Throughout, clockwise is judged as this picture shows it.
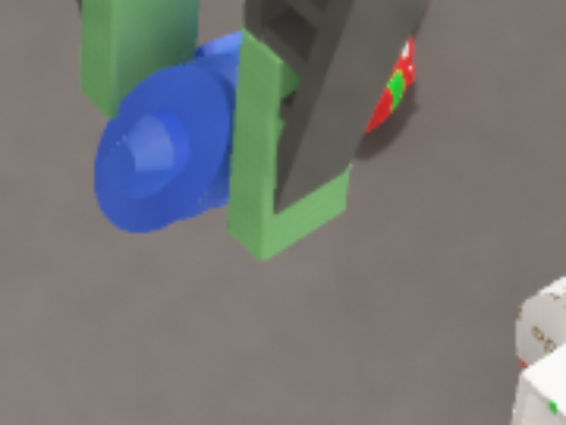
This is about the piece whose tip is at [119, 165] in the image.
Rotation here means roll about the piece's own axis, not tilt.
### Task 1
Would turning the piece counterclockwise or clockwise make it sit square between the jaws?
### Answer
Counterclockwise
